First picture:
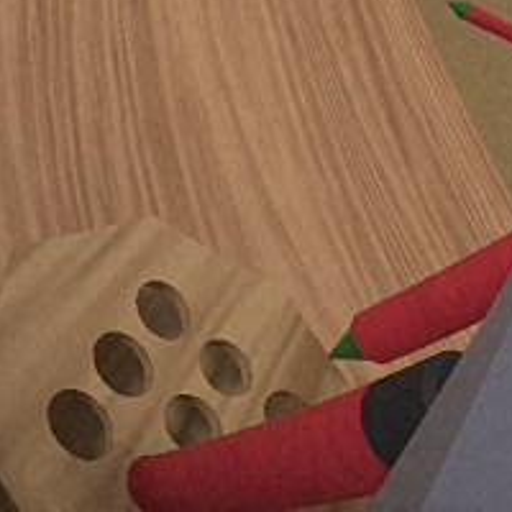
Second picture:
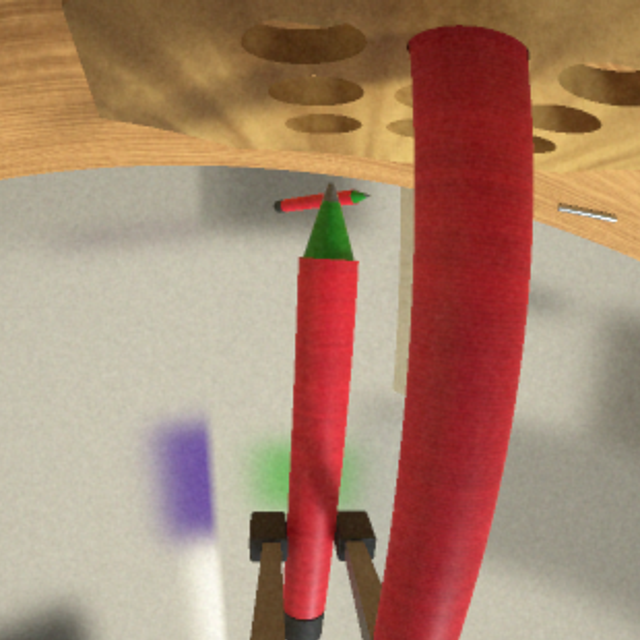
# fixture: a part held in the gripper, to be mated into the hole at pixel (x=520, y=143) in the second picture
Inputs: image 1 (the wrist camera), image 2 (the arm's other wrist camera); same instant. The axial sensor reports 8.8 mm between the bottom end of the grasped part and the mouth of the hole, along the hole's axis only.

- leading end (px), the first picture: (330, 356)
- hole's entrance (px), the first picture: (164, 310)
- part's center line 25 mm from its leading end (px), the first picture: (397, 326)
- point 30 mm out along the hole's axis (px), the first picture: (222, 269)
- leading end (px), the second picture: (331, 183)
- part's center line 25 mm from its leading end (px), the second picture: (326, 294)
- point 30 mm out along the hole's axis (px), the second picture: (516, 297)
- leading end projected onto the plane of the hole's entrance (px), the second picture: (330, 146)
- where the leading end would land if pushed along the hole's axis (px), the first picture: (311, 365)
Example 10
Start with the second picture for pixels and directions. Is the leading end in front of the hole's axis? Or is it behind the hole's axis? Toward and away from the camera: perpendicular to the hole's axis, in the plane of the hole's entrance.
behind
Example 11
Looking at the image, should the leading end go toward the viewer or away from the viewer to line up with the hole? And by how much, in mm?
12.2 mm toward
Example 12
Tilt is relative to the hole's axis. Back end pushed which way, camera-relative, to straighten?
Toward the camera.
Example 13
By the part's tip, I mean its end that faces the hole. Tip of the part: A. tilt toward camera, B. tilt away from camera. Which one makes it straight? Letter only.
B
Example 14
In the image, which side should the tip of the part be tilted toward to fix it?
Left
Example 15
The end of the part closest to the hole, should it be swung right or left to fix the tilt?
It should be swung left.
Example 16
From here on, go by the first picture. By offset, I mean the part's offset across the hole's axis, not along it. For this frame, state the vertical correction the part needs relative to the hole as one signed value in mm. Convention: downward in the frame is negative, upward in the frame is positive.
+26.2 mm
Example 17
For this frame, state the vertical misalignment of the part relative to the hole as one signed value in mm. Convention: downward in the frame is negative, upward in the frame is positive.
-26.2 mm
